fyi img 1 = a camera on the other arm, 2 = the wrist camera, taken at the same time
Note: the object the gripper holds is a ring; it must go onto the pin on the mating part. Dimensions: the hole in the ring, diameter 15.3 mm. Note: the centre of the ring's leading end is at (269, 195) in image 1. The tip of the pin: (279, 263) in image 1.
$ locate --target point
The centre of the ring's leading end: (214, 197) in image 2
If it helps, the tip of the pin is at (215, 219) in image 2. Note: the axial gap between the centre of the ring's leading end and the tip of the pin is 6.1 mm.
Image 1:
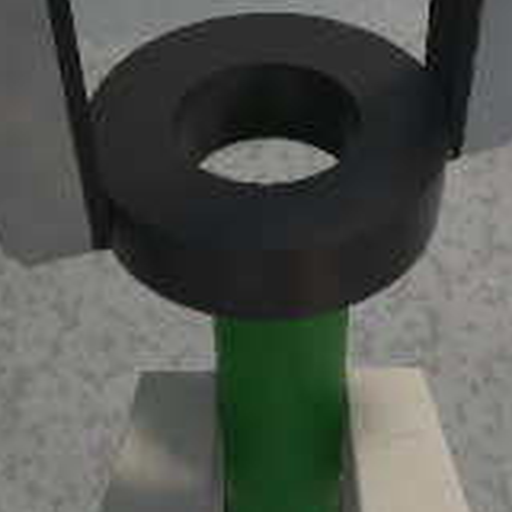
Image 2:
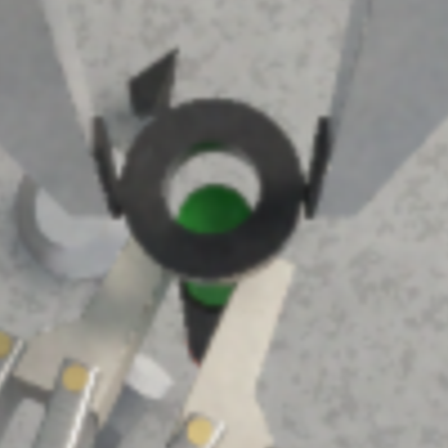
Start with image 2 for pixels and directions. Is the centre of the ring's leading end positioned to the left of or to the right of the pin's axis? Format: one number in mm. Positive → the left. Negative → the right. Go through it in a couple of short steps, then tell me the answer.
Leading end at (214, 197), pin at (215, 219)
Gap along the axis ≈ 6.1 mm
Pushed straight on, it lands at (214, 209)
Its miss has a component of 0.4 px to the left
Scale that way ≈ 5.79 px/mm
Offset = 0.4 / 5.79 = 0.1 mm
Final answer: 0.1
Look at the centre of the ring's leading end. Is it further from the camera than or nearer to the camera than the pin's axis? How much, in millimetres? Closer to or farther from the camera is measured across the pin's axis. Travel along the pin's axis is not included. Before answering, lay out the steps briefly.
Image 2: leading end at (214, 197), pin at (215, 219)
Image 1: leading end at (269, 195), pin at (279, 263)
Let g be the gap along the axis, d the offset away from image 2's camera, and s the offset to the right in image 2
s ≈ -0.1 mm
In image 2 it looks 3.6 mm out along the axis: 0.32 g + 0.95 d = 3.6
In image 1 it looks 5.8 mm out along the axis: 0.8 g + 0.54 d + 0.25 s = 5.8
Solving: g = 6.1 mm, d = 1.7 mm
Final answer: Further, 1.7 mm
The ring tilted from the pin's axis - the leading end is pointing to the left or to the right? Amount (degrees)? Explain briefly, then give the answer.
Leading end at (214, 197)
10 mm back along its center line: (210, 183)
If it were straight, that would be at (214, 175)
The difference has a component of 4.0 px to the left
At about 6.34 px/mm, that's 4.0 / 6.34 = 0.6 mm
Its tail end leans asin(0.6 / 10) = 3° that way, so its leading end points to the right
Final answer: Right, 3°
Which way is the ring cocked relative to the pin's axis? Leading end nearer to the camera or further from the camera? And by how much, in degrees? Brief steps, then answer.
Leading end at (214, 197)
10 mm back along its center line: (210, 183)
If it were straight, that would be at (214, 175)
The difference has a component of 7.8 px nearer to the camera
At about 5.93 px/mm, that's 7.8 / 5.93 = 1.3 mm
Its tail end leans asin(1.3 / 10) = 7° that way, so its leading end points further from the camera
Final answer: Further, 7°
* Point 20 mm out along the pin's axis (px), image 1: (276, 45)
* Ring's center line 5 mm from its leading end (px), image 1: (267, 148)
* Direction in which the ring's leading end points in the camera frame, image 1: [0.01, 0.53, 0.85]
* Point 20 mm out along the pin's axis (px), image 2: (214, 177)
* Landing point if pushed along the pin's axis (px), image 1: (270, 253)
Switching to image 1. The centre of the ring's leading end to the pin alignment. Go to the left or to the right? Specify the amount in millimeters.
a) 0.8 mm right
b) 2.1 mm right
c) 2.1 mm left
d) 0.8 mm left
a
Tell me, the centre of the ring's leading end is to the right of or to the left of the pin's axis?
Left
